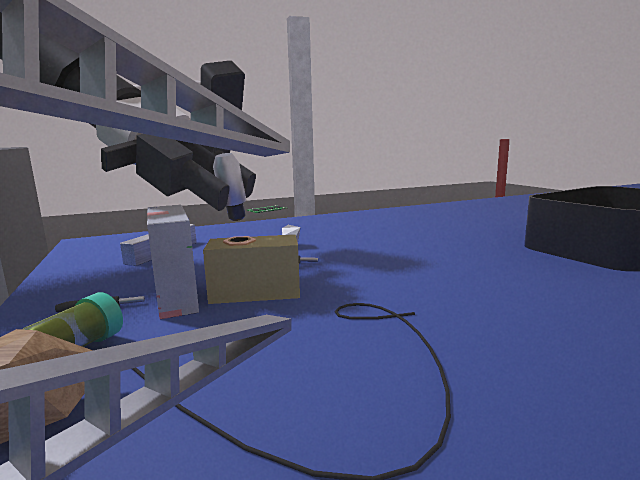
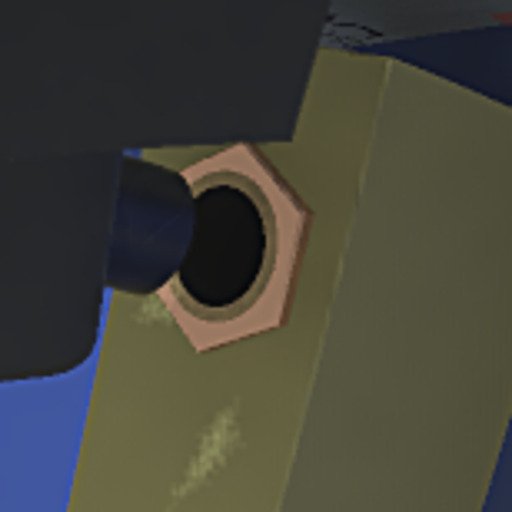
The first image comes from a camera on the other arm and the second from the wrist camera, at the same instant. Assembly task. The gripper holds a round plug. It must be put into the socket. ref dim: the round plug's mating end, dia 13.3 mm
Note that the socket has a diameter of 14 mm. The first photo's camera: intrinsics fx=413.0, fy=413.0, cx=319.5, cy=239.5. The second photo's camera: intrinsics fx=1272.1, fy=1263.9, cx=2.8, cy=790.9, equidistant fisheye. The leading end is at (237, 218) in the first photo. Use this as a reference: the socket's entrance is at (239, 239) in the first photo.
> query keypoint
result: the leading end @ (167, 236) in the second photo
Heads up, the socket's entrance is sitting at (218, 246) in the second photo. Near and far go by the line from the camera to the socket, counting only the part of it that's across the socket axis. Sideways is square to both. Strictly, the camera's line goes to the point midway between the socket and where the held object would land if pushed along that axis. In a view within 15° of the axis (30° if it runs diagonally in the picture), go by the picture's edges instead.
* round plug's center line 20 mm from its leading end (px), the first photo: (232, 194)
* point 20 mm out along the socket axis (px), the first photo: (237, 213)
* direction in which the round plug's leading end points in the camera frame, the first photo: [0.12, 0.91, 0.40]
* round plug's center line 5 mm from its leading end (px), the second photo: (126, 224)
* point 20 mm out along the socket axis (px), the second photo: (79, 225)
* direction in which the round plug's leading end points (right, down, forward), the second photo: [0.86, 0.00, 0.52]
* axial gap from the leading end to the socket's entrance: 15 mm
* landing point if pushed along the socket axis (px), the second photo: (267, 253)
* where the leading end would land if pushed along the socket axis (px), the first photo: (239, 237)

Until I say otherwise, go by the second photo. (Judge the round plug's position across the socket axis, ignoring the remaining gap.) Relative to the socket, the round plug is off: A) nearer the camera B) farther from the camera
A

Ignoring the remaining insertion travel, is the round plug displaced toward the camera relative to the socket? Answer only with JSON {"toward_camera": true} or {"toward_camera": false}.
{"toward_camera": true}

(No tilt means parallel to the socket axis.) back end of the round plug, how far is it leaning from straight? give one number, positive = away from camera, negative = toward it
+8°

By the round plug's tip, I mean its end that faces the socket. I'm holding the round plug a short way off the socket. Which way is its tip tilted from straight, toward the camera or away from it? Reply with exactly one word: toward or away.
toward
